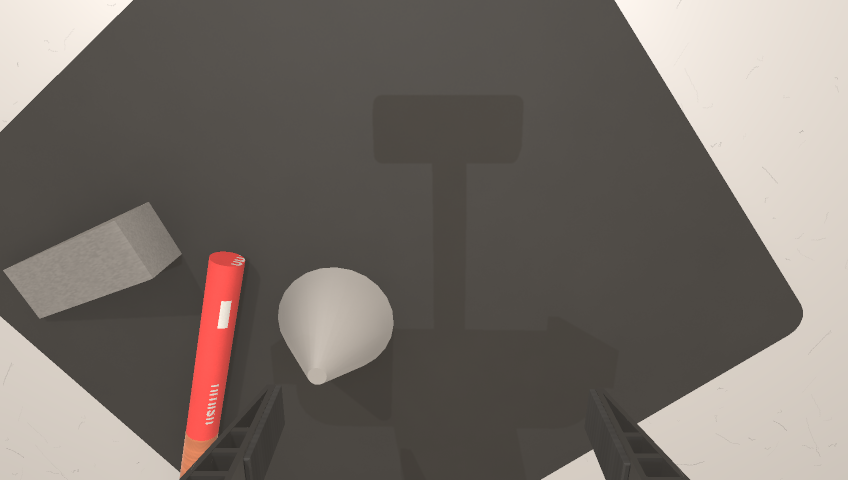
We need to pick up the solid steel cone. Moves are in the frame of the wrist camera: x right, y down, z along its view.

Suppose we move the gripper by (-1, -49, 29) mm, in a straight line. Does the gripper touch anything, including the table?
No
